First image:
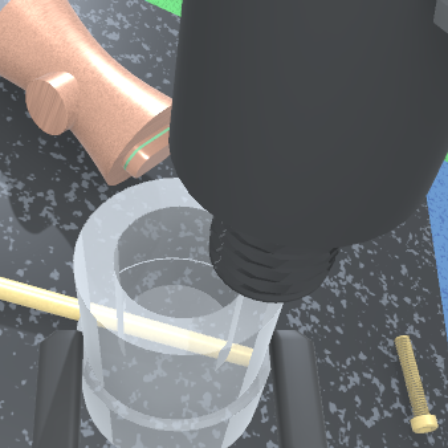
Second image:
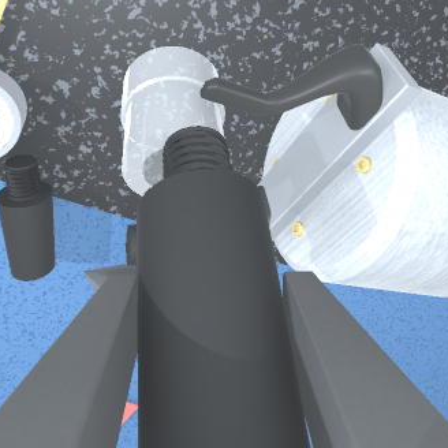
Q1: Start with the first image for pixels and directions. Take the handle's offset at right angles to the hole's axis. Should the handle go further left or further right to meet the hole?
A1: left
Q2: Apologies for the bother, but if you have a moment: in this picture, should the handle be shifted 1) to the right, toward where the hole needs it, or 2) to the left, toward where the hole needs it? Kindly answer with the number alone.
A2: 2
